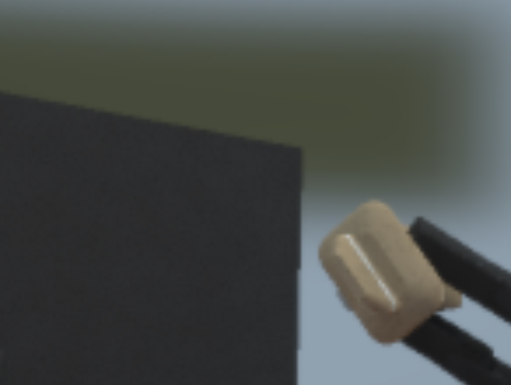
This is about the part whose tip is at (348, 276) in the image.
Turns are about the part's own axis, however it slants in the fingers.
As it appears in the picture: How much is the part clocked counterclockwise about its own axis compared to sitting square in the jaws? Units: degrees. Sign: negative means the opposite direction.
-14

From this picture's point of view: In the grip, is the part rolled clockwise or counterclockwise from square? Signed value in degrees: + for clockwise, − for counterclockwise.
14

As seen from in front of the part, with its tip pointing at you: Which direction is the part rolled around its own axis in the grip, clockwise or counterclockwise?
clockwise

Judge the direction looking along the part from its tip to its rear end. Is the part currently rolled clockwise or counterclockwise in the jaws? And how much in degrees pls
14° clockwise
